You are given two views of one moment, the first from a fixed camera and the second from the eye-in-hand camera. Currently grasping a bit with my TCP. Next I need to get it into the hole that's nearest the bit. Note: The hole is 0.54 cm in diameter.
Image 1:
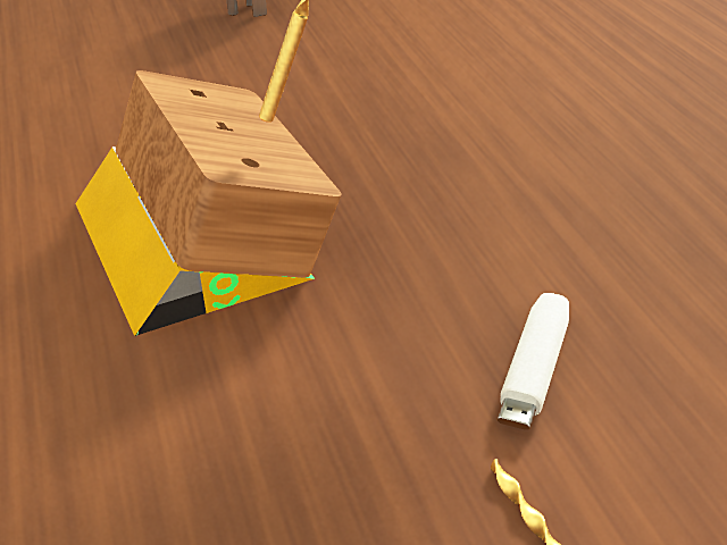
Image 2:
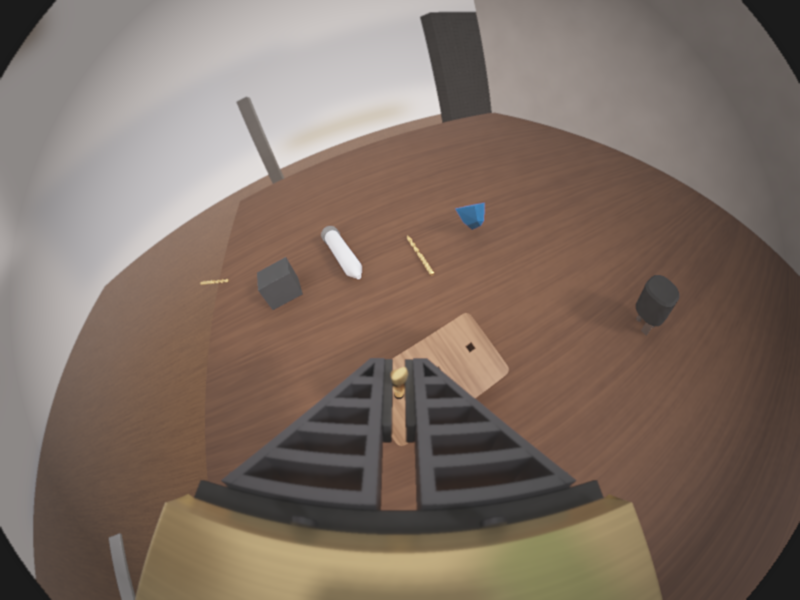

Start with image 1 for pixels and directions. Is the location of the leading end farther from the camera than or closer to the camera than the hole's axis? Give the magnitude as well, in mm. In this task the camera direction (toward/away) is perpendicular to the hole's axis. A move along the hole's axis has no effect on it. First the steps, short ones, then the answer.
Leading end at [265, 119], hole at [250, 162]
Gap along the axis ≈ 13.5 mm
Pushed straight in, it lands at [250, 162]
Its miss has a component of 0.0 px closer to the camera
Scale that way ≈ 1.34 px/mm
Offset = 0.0 / 1.34 = 0.0 mm
Answer: 0.0 mm
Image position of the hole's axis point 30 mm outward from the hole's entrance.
[283, 63]
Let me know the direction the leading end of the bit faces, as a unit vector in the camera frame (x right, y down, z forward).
[-0.35, 0.83, 0.43]
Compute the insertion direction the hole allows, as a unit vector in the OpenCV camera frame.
[-0.35, 0.83, 0.43]
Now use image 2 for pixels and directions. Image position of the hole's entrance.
[398, 394]
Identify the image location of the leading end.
[398, 392]
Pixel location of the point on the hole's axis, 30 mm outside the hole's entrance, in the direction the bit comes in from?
[399, 389]
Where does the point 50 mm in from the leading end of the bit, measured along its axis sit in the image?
[399, 381]
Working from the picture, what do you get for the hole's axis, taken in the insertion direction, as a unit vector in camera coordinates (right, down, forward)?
[0.00, 0.38, 0.93]
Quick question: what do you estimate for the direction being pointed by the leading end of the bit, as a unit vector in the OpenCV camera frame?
[0.00, 0.38, 0.93]
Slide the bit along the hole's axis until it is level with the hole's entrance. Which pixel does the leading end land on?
[398, 394]
